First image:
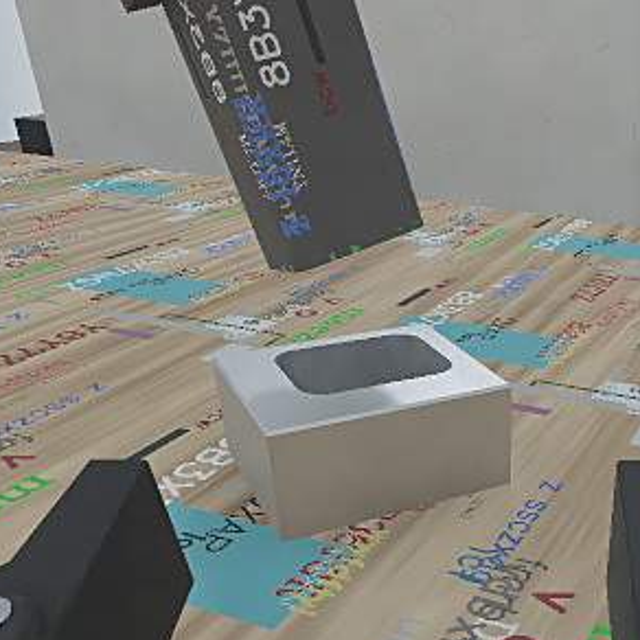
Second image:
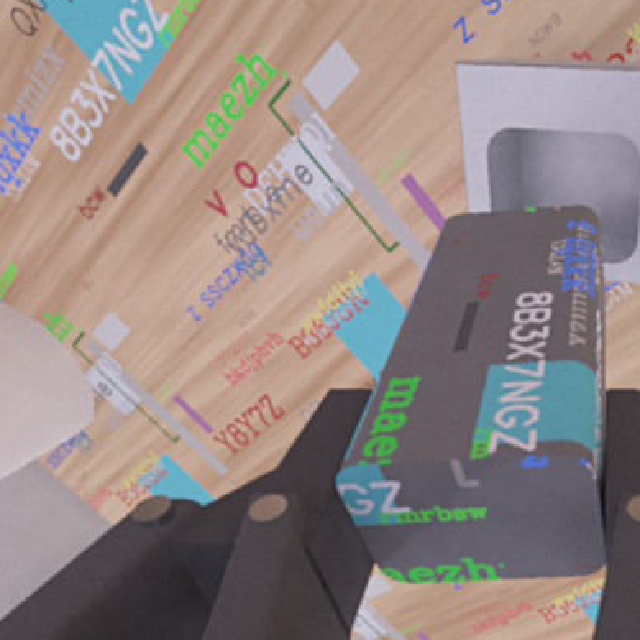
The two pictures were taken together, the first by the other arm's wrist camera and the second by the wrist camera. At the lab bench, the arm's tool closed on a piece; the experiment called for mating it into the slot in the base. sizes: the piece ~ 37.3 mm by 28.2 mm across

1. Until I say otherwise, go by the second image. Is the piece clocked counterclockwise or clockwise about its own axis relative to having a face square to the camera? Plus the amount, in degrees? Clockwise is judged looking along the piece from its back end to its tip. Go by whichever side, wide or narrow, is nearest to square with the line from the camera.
counterclockwise, 18 degrees
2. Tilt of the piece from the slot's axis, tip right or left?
left
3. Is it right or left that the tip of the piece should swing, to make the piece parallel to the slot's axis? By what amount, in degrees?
right, 12 degrees
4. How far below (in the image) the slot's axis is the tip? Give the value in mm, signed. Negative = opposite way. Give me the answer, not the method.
10.1
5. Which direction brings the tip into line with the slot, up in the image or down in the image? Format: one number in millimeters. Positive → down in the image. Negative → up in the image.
-10.1
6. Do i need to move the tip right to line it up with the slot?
yes
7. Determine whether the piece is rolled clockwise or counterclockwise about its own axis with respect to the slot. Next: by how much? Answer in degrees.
counterclockwise, 4 degrees
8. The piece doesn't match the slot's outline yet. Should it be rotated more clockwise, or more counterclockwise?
It should be rotated more clockwise.
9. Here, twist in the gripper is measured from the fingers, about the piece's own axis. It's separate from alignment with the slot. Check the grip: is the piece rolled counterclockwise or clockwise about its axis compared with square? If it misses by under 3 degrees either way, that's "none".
counterclockwise
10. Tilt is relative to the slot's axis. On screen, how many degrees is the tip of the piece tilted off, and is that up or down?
11°, up
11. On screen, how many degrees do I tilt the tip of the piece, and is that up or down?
11°, down
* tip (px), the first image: x=346, y=246
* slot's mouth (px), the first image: x=363, y=361
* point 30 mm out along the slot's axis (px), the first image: x=354, y=249
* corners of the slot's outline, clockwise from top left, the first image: x=267, y=354, x=411, y=331, x=462, y=369, x=305, y=398
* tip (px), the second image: x=527, y=264
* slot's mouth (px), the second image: x=563, y=198
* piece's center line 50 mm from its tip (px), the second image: x=504, y=391
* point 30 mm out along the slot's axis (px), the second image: x=528, y=224
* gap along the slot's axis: 28.1 mm
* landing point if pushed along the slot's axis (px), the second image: x=559, y=235
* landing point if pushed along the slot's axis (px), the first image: x=354, y=348
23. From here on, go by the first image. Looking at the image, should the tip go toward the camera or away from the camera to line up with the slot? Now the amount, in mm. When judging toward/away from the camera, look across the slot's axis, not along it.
toward, 10.0 mm
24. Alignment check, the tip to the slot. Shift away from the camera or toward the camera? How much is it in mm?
toward, 10.0 mm
